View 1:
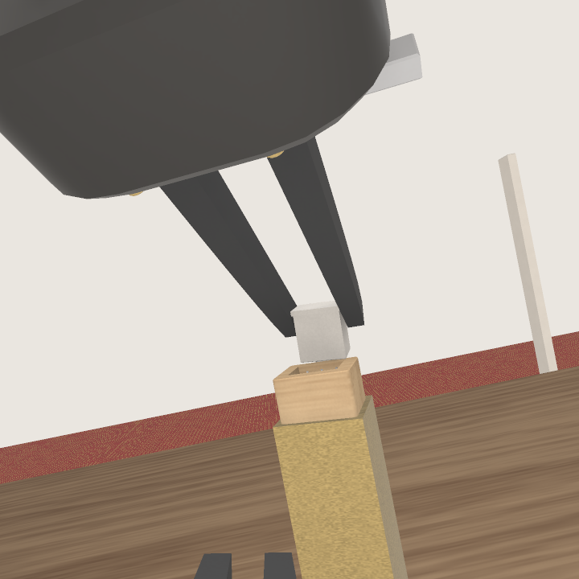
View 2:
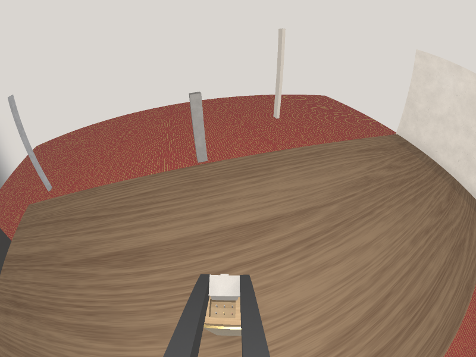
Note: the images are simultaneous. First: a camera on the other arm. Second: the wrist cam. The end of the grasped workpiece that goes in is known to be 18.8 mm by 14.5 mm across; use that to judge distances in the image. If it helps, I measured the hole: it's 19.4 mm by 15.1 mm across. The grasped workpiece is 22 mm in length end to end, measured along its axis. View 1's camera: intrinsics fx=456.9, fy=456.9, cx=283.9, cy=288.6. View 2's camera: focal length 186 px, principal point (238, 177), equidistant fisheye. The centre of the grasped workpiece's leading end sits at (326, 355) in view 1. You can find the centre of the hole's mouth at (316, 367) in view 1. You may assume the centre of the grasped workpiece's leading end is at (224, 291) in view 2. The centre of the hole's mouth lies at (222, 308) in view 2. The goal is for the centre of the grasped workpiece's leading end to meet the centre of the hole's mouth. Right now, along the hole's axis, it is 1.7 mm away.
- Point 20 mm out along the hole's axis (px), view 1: (306, 317)
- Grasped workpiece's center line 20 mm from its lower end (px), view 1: (318, 309)
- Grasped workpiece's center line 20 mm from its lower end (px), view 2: (224, 286)
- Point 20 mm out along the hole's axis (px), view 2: (220, 303)
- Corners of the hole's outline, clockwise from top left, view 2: (210, 298), (235, 300), (235, 318), (208, 317)
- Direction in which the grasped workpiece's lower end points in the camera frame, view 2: [-0.06, 0.72, 0.69]
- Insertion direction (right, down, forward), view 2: [0.00, 0.78, 0.62]
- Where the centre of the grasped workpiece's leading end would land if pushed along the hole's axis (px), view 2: (224, 292)
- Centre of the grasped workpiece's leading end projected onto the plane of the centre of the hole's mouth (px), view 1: (326, 359)
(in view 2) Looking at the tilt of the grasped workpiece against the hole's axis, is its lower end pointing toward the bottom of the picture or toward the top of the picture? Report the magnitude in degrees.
Up, 5.3°
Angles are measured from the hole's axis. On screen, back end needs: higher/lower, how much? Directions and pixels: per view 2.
Higher, 5.3°
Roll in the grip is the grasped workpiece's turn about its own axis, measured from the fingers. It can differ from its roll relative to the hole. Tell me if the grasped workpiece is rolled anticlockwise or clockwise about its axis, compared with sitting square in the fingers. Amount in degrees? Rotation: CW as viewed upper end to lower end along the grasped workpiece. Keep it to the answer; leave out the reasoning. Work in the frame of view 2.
0.0°
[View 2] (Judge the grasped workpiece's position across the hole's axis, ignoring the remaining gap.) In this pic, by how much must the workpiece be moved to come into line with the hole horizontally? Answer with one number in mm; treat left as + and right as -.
+1.3 mm
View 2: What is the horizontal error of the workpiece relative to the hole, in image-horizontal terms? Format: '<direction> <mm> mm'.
right 1.3 mm
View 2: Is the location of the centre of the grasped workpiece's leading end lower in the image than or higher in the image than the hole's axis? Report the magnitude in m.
Higher, 0.0139 m
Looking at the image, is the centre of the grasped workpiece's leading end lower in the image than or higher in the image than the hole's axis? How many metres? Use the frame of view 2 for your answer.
Higher, 0.0139 m
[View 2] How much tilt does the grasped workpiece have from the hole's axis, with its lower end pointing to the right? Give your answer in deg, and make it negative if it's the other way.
-3.4
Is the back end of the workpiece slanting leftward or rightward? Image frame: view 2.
It slants rightward.
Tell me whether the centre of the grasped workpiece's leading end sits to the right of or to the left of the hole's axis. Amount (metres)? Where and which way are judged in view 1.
Right, 0.0047 m
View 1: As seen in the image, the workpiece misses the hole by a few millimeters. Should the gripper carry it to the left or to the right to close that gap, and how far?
To the left, 4.7 mm
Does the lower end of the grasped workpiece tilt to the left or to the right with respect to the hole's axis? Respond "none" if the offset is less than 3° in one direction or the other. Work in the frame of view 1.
none
